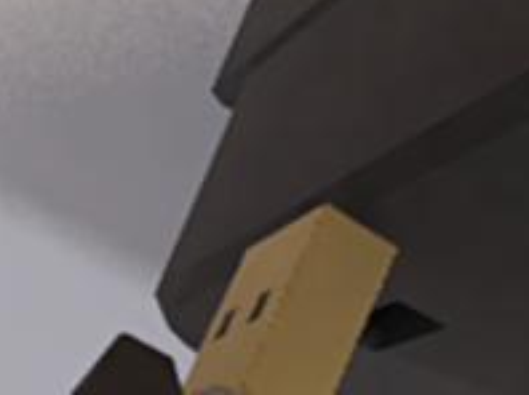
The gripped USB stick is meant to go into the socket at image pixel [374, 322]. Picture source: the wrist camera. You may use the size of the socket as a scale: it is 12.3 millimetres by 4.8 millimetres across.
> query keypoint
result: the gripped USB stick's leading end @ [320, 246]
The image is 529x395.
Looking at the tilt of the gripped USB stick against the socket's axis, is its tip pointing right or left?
right
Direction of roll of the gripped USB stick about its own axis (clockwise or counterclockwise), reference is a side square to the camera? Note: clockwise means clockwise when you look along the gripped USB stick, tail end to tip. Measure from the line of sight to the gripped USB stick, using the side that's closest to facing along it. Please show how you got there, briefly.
Across its tip, its midline runs from [285, 224] to [355, 268]
Square to the camera, that would run from [282, 227] to [358, 265]
So it's rolled about 14° clockwise
=> clockwise
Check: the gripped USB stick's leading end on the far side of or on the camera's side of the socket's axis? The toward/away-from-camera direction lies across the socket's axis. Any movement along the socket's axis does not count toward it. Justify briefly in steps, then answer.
Tip at [320, 246], socket at [374, 322]
Gap along the axis ≈ 1.5 mm
Pushed straight in, it lands at [330, 222]
Its miss has a component of 73.6 px towards the camera
Scale that way ≈ 5.02 px/mm
Offset = 73.6 / 5.02 = 14.7 mm
=> camera's side
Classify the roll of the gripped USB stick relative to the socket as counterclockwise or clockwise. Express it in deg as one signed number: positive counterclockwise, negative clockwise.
-2
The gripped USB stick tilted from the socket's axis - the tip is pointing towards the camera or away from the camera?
away
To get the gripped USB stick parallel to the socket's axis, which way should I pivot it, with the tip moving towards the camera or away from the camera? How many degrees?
towards, 4°
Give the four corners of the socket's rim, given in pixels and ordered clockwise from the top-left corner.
[306, 317], [375, 288], [449, 327], [374, 353]
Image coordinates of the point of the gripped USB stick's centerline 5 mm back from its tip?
[283, 326]
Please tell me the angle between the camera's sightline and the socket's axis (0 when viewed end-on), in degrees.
74°
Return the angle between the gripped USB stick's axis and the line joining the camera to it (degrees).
69°
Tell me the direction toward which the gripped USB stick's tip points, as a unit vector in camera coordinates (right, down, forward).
[0.47, -0.74, 0.48]
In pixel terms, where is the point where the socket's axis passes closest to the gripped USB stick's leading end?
[366, 344]
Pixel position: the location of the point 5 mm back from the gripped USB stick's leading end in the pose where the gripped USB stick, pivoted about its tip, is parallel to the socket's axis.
[287, 330]
